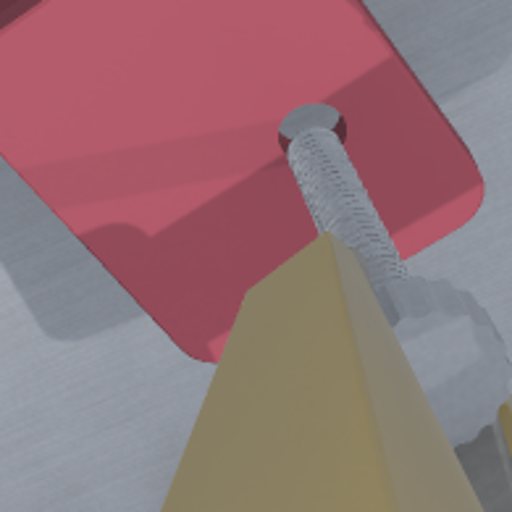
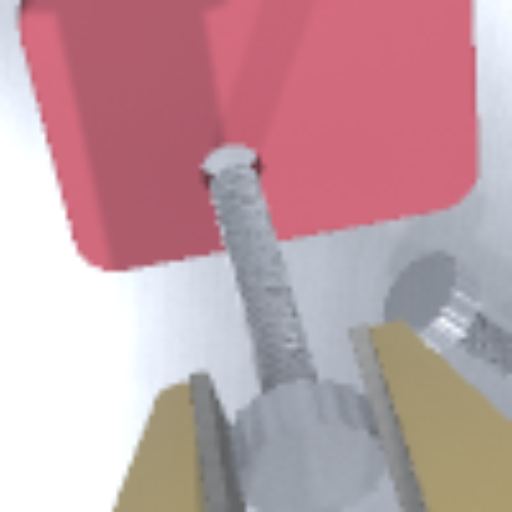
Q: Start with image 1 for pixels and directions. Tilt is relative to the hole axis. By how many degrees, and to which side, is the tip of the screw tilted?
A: 5° to the left

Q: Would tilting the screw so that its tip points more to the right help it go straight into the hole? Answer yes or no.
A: yes

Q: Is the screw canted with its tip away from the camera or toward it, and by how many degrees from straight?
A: Tip away from the camera, 3°

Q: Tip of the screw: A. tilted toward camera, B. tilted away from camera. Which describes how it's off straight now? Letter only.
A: B
